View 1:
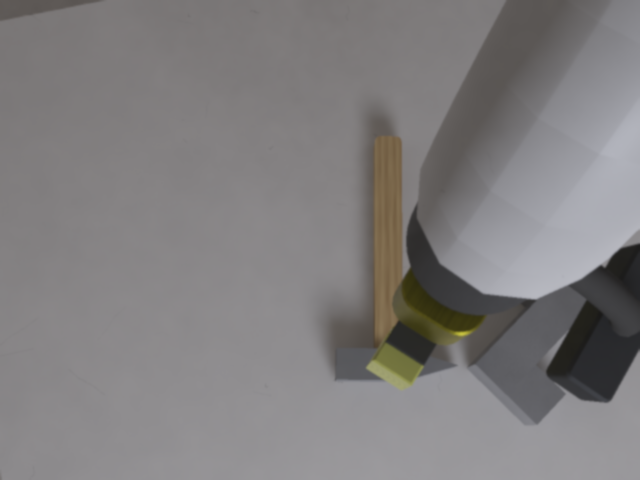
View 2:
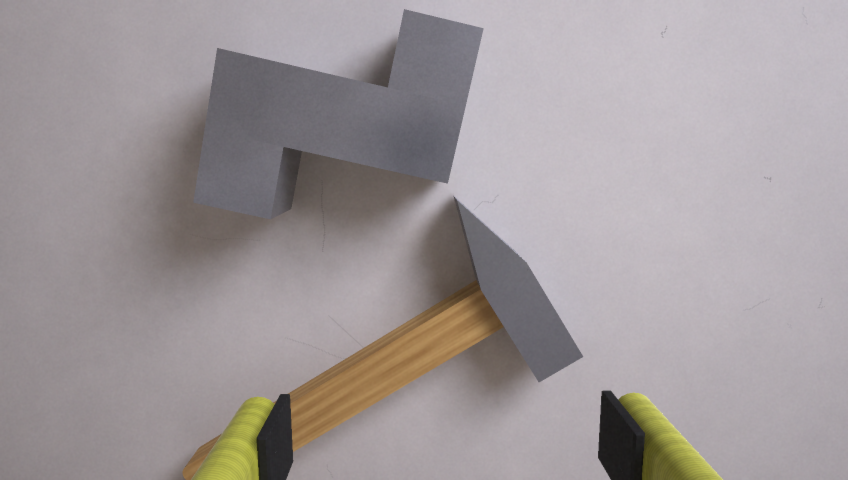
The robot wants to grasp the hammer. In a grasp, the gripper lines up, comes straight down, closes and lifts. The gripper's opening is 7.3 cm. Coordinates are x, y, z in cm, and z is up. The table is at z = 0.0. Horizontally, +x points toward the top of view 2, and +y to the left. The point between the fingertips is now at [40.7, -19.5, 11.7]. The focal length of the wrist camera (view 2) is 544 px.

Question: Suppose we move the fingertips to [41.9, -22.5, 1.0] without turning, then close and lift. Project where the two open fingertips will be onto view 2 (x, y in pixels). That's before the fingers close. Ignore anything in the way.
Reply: [417, 272] and [587, 271]

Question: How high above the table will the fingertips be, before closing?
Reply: 1.0 cm

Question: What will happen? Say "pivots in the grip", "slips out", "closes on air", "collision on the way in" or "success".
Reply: success
